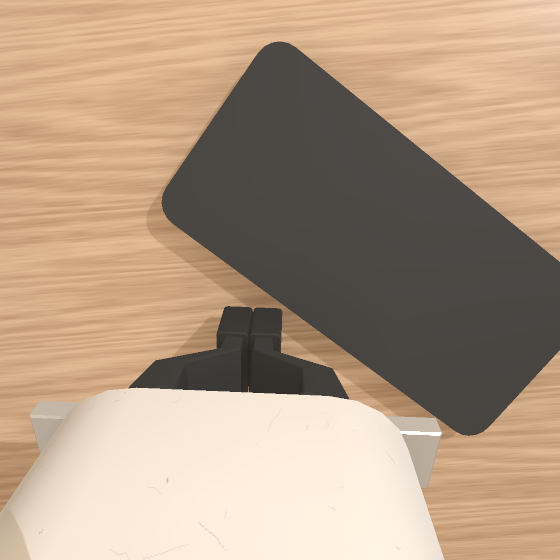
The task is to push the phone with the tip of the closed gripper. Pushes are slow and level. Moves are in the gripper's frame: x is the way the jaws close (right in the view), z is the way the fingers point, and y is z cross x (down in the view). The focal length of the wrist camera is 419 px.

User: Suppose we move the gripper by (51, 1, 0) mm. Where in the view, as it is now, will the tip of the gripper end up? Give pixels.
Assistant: (389, 343)

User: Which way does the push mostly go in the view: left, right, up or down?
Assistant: right

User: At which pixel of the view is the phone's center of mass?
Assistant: (379, 253)

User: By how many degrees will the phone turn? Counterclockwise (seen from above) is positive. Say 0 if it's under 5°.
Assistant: 17
